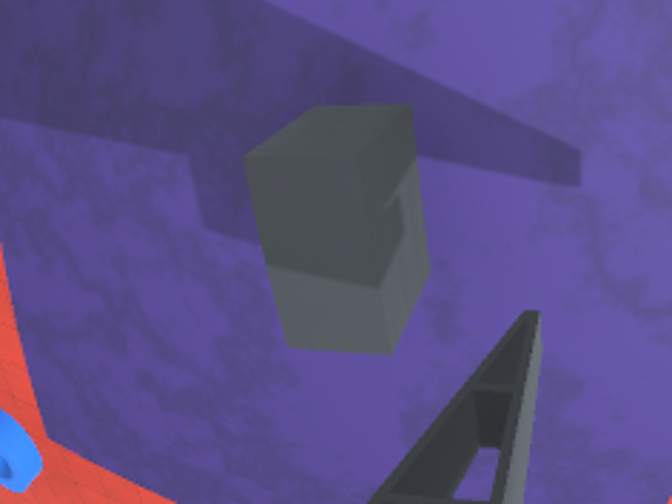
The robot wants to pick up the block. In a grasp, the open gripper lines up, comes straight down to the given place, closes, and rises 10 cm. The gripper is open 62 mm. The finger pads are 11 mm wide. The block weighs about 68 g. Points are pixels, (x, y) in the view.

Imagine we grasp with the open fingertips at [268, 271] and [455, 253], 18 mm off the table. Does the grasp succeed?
Yes
